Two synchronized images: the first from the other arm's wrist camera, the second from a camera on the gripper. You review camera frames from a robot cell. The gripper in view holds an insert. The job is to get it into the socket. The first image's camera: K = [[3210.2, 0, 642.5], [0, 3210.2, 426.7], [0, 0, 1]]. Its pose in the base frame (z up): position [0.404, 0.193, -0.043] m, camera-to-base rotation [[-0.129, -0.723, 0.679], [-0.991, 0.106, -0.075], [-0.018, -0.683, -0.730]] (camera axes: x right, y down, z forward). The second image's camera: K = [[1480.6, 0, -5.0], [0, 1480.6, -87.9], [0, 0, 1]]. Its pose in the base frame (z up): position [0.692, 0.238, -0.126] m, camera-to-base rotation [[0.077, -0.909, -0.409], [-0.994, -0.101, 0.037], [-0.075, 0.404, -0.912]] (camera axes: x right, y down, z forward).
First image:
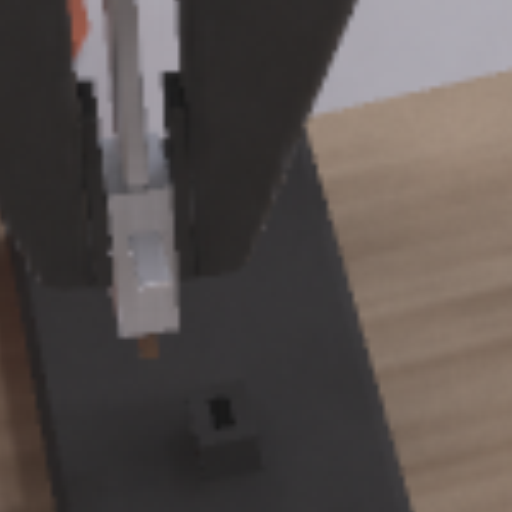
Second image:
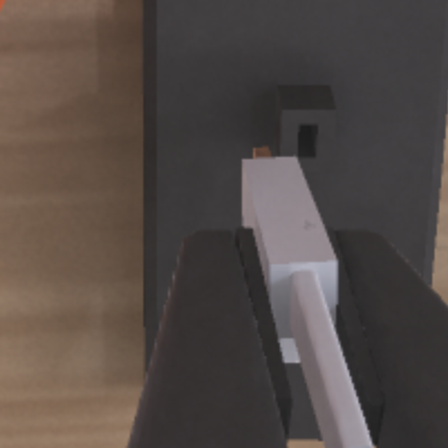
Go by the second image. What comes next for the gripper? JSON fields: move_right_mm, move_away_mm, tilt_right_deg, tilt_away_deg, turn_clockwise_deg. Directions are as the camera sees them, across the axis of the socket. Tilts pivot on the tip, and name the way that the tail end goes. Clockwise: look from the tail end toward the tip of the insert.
{"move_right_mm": 4.9, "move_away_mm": 3.5, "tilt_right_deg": -4, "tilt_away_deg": 0, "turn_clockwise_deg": 2}
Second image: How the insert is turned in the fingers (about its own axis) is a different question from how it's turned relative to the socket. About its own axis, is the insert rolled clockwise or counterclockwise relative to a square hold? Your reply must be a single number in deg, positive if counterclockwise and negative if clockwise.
4
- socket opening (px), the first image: x=221, y=412
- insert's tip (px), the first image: x=147, y=346
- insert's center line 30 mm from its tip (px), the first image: x=126, y=86
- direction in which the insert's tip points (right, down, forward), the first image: [-0.05, 0.71, 0.70]
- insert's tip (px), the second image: x=260, y=162
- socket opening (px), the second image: x=307, y=140
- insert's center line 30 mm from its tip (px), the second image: x=323, y=367
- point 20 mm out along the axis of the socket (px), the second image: x=333, y=261
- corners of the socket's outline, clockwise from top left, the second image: x=298, y=124, x=318, y=124, x=316, y=157, x=297, y=157
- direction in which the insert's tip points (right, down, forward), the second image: [0.00, -0.38, 0.92]
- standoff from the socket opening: 8 mm
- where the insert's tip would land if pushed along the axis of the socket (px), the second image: x=254, y=119
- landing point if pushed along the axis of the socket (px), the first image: x=158, y=405
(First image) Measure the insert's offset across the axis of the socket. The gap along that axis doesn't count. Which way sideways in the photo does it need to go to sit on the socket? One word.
right
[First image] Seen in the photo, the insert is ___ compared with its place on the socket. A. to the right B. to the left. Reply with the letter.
B
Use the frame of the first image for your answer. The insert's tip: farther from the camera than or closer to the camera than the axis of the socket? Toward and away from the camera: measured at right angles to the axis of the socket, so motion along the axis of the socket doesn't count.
farther
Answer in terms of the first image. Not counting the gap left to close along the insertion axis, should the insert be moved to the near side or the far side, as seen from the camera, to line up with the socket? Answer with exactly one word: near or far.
near
